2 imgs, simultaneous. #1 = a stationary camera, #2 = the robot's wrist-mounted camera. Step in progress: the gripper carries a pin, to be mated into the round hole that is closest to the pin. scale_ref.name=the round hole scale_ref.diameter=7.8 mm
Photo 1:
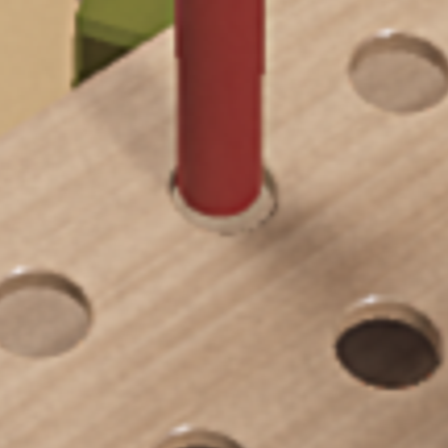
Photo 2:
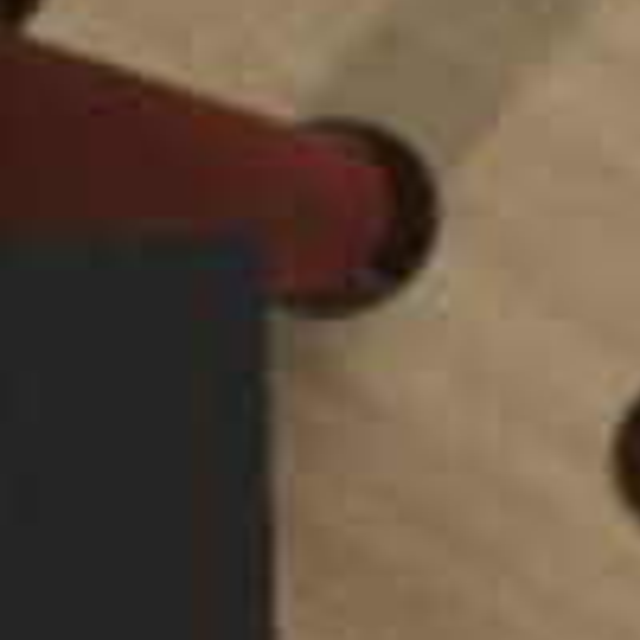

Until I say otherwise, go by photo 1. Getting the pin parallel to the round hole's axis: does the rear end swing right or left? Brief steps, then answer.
Tip at (219, 184)
10 mm back along its center line: (219, 96)
If it were straight, that would be at (228, 97)
The difference has a component of 9.1 px left
At about 14.13 px/mm, that's 9.1 / 14.13 = 0.6 mm
Its rear end leans asin(0.6 / 10) = 3° that way, so its tip points right
=> Right
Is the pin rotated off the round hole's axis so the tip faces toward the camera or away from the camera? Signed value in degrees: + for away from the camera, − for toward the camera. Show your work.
Tip at (219, 184)
10 mm back along its center line: (219, 96)
If it were straight, that would be at (228, 97)
The difference has a component of 0.7 px away from the camera
At about 10.99 px/mm, that's 0.7 / 10.99 = 0.1 mm
Its rear end leans asin(0.1 / 10) = 1° that way, so its tip points toward the camera
=> -1
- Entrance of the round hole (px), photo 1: (224, 188)
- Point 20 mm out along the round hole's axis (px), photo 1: (243, 11)
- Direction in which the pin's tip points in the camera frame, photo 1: [0.06, 0.56, 0.83]
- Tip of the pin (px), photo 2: (308, 211)
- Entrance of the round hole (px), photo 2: (334, 217)
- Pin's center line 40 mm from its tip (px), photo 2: (21, 151)
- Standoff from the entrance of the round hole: 1.4 mm
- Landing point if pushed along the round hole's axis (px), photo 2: (314, 211)
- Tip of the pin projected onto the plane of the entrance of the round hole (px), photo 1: (218, 195)
